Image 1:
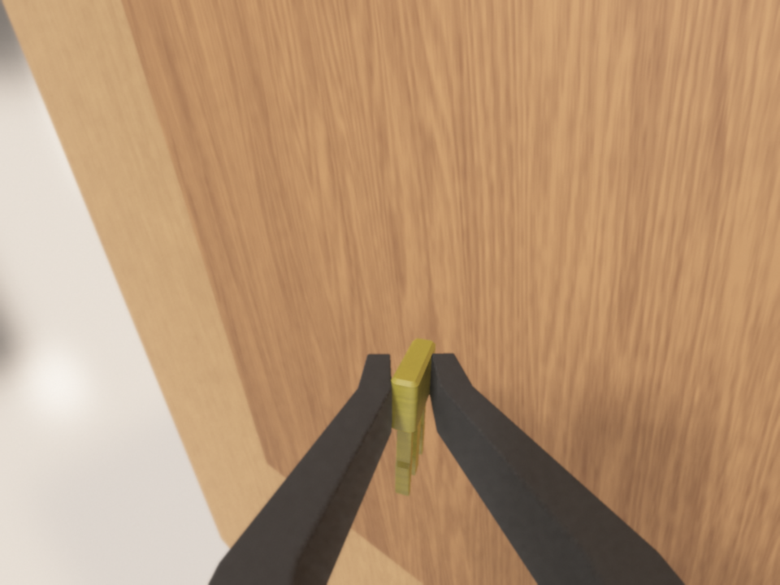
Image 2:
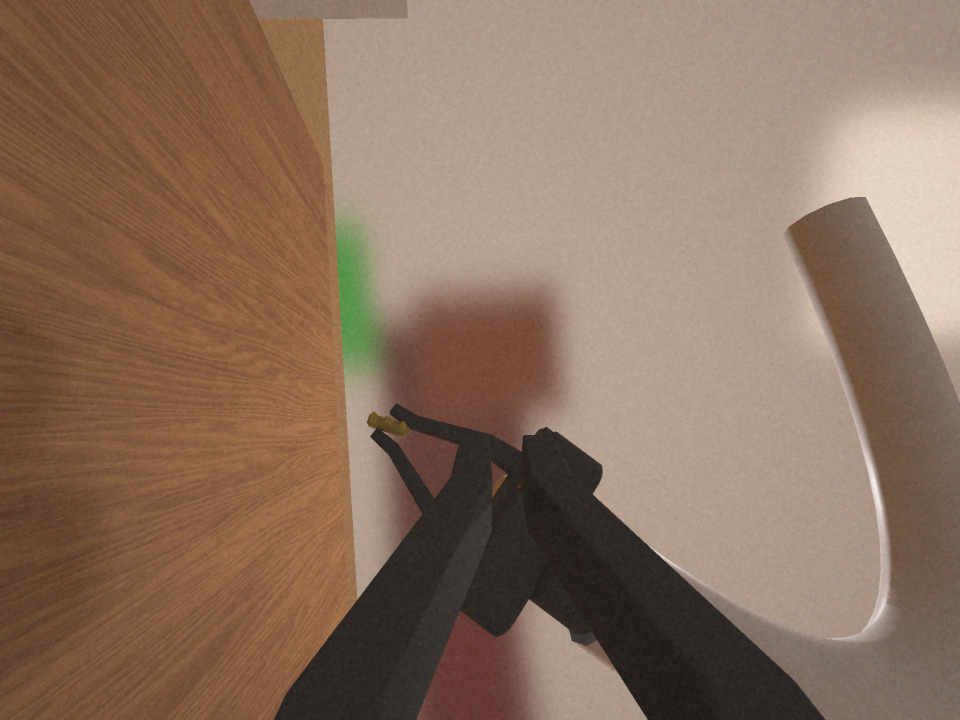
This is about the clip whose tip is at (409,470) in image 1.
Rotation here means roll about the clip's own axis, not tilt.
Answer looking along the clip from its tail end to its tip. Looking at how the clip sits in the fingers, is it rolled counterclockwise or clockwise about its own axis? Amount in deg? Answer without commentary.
Clockwise, 19°

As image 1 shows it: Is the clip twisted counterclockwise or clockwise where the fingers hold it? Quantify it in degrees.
Clockwise, 19°

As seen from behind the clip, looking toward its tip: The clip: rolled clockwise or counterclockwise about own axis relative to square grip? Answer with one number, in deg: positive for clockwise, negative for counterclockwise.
19

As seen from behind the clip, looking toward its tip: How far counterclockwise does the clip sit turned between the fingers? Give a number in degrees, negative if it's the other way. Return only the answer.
-19
